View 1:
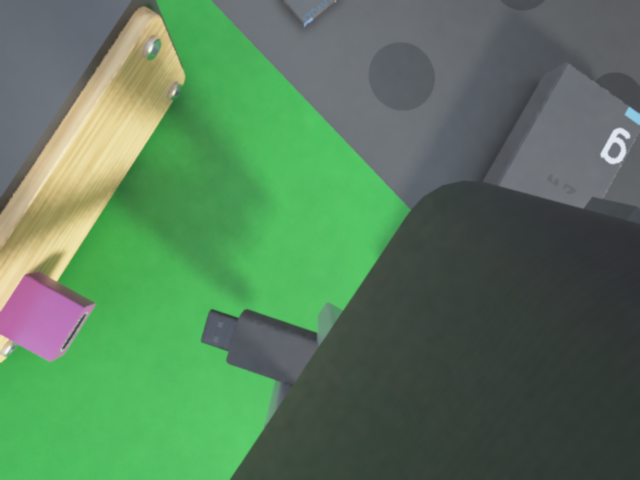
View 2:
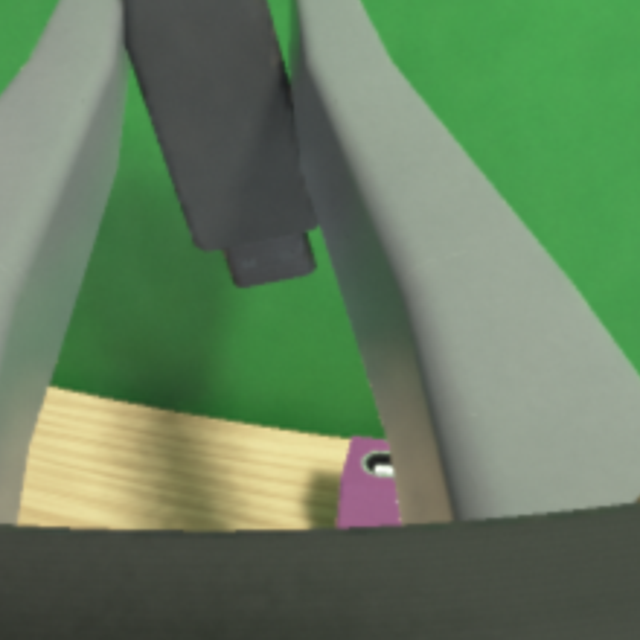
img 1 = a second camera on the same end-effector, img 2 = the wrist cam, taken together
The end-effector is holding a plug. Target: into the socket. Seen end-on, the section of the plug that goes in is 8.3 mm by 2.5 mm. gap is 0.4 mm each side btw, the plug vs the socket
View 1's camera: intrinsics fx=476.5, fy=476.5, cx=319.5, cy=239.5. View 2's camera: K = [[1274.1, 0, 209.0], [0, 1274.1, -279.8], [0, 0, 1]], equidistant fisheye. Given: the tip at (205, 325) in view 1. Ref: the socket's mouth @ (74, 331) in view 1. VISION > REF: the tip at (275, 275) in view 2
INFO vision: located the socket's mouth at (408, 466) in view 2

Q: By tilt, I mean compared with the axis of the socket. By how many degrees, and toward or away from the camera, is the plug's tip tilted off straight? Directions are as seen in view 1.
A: 12.0 degrees, away from the camera.
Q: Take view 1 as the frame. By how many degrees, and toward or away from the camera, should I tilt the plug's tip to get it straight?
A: 12.0 degrees, toward the camera.
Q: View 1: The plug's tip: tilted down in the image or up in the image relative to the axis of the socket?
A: Down
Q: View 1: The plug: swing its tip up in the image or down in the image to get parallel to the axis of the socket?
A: Up
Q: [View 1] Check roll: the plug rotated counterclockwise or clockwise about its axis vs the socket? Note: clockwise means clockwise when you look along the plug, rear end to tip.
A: Counterclockwise
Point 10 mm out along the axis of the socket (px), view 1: (115, 354)
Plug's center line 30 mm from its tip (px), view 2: (197, 24)
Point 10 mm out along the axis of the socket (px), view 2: (416, 399)
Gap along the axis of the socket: 23.5 mm
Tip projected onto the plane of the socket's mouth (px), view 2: (269, 443)
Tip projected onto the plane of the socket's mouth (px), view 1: (112, 272)
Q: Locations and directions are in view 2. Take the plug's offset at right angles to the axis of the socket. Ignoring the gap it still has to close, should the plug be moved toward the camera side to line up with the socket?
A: Yes
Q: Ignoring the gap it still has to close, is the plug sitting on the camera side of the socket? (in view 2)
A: No
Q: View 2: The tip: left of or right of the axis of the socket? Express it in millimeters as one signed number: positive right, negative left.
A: -14.7
